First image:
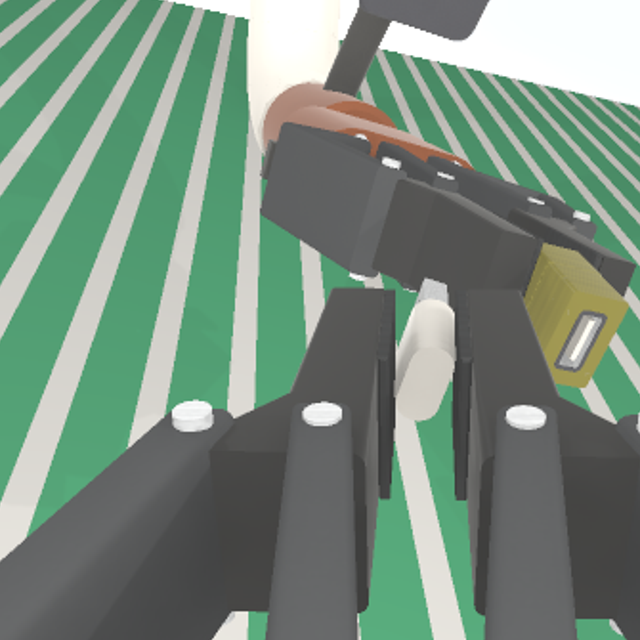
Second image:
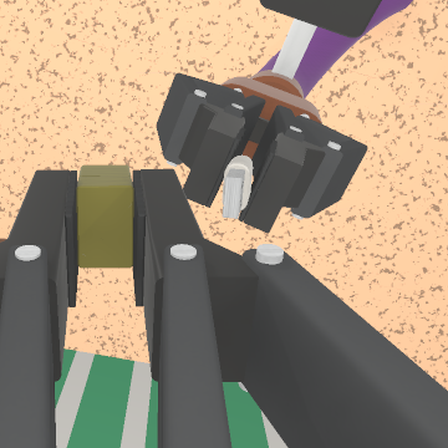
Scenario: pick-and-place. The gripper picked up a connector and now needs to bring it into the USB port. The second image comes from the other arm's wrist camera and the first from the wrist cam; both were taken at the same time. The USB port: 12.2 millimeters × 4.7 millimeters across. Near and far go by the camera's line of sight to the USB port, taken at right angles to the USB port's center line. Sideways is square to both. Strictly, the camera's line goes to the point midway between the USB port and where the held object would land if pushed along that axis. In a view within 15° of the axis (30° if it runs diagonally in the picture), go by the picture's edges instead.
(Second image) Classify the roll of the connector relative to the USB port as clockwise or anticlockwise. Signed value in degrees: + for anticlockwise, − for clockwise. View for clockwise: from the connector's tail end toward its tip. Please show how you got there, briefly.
Across its tip, its midline runs from (223, 197) to (239, 199)
Matched to the USB port, that would run from (223, 197) to (239, 198)
So it's rolled about 2° anticlockwise
Final answer: 2
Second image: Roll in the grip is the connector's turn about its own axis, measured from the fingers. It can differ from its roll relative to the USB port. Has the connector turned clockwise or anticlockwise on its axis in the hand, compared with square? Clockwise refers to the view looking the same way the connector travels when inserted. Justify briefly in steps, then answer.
Across its tip, its midline runs from (223, 197) to (239, 199)
Square in the fingers, that would run from (224, 195) to (239, 201)
So it's rolled about 18° clockwise
Final answer: clockwise
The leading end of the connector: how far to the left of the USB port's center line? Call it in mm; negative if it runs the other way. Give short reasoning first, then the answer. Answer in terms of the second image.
Tip at (231, 198), USB port at (105, 201)
Gap along the axis ≈ 0.8 mm
Pushed straight in, it lands at (232, 199)
Its miss has a component of 119.0 px to the right
Scale that way ≈ 3.56 px/mm
Offset = 119.0 / 3.56 = 33.4 mm
Final answer: -33.4
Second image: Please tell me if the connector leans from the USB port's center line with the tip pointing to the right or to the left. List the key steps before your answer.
Tip at (231, 198)
20 mm back along its center line: (238, 182)
If it were straight, that would be at (218, 181)
The difference has a component of 18.1 px to the right
At about 3.23 px/mm, that's 18.1 / 3.23 = 5.6 mm
Its tail end leans asin(5.6 / 20) = 16° that way, so its tip points to the left
Final answer: left
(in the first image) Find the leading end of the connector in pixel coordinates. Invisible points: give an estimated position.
(425, 308)
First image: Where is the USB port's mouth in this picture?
(580, 341)
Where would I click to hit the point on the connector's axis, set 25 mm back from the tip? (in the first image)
(424, 370)
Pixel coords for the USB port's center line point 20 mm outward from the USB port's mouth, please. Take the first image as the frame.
(625, 396)
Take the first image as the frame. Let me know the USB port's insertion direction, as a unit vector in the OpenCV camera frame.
[-0.25, -0.54, 0.80]
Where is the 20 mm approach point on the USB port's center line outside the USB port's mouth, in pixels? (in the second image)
(104, 184)
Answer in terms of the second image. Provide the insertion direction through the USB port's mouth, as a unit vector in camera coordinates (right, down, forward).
[-0.02, 0.30, -0.95]
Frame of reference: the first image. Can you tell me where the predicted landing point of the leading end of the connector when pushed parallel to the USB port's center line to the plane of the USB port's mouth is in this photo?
(424, 306)
